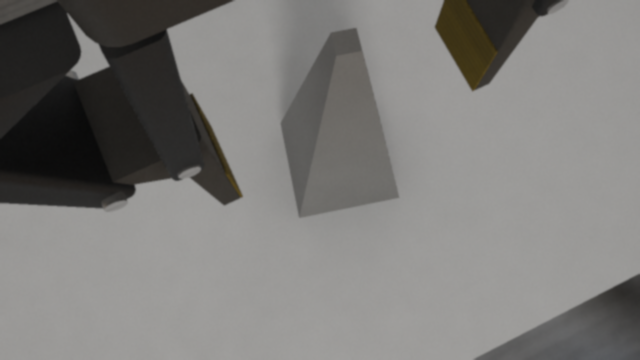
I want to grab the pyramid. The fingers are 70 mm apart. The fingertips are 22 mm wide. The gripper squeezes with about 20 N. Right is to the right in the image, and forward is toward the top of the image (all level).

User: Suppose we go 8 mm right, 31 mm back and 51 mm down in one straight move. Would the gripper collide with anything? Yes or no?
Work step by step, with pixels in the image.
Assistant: Path of the gripper's tip: (342, 108) to (362, 247)
Height above the table: 76 mm to 24 mm
Nothing is in the way.
Answer: No
